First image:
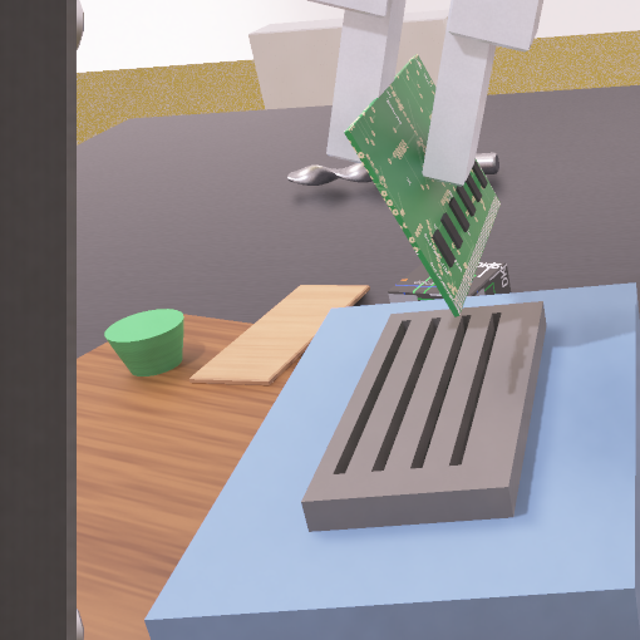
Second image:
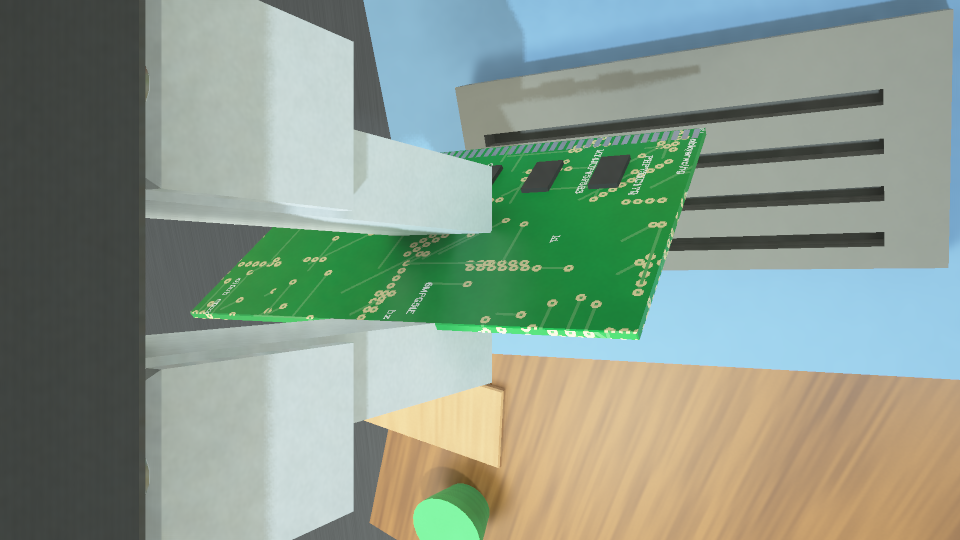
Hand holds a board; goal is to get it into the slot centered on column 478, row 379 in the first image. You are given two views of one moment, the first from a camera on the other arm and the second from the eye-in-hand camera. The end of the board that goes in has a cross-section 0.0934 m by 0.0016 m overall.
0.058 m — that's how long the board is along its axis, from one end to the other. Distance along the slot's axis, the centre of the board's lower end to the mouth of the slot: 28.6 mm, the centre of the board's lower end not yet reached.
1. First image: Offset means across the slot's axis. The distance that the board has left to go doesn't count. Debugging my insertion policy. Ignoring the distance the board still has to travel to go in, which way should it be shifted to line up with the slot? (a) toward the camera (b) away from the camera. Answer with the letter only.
a
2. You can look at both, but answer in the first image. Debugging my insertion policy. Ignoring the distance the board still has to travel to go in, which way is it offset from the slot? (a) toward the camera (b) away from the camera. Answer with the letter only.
b
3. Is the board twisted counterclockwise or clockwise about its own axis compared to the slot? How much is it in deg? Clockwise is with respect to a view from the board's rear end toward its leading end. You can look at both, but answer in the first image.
clockwise, 0.5 degrees
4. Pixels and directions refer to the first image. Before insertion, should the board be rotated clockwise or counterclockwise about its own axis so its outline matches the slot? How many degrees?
counterclockwise, 0.5 degrees
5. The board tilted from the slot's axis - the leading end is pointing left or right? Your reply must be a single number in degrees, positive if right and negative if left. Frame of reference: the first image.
20.0
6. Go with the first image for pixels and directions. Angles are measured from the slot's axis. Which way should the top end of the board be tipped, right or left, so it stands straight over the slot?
It should be tipped right.
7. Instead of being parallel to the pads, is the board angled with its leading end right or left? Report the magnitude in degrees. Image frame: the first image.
right, 39.3 degrees
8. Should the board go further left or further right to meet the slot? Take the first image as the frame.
left
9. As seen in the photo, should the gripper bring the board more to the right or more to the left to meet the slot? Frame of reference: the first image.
It should bring it more to the left.
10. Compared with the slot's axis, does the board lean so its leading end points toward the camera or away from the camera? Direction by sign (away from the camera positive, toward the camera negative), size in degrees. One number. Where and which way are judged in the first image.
-4.4
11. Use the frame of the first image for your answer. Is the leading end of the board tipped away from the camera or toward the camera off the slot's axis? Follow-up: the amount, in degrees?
toward, 4.4 degrees
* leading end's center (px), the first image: (480, 253)
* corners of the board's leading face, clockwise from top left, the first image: (496, 207), (500, 205), (461, 312), (456, 314)
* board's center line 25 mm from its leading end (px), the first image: (441, 185)
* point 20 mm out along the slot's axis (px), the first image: (468, 319)
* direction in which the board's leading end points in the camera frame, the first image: [0.44, 0.82, 0.36]
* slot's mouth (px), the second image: (657, 122)
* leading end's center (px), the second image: (495, 150)
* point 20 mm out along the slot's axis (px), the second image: (633, 135)
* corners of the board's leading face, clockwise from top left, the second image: (343, 161), (693, 128), (694, 135), (345, 166)
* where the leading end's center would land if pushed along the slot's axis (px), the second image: (544, 130)
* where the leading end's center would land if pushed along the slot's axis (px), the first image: (494, 335)
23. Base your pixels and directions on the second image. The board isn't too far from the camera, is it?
Yes, it is.
